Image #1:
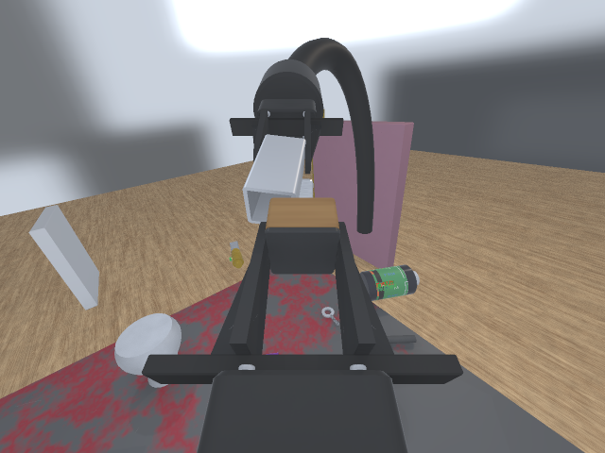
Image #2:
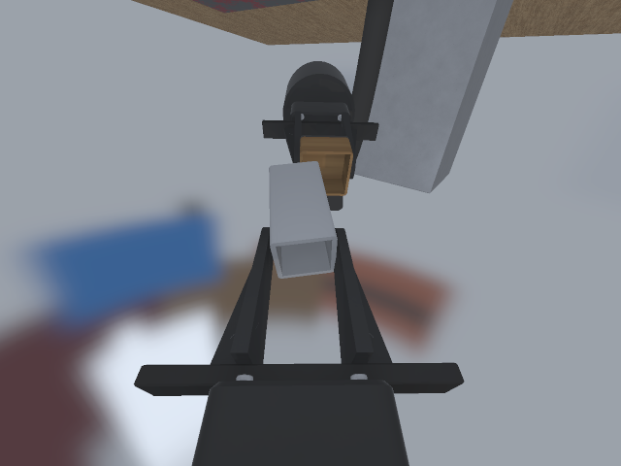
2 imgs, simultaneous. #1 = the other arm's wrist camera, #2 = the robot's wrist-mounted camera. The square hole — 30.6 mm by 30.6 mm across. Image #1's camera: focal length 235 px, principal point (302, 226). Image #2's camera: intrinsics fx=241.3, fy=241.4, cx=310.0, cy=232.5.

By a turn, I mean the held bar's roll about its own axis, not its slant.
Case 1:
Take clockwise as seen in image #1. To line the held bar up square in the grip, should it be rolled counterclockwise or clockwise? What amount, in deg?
Counterclockwise, 3.7°
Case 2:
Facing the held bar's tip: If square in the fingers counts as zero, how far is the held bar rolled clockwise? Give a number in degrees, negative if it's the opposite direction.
3.7
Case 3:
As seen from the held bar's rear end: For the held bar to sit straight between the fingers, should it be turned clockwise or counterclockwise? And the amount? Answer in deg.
Clockwise, 3.7°
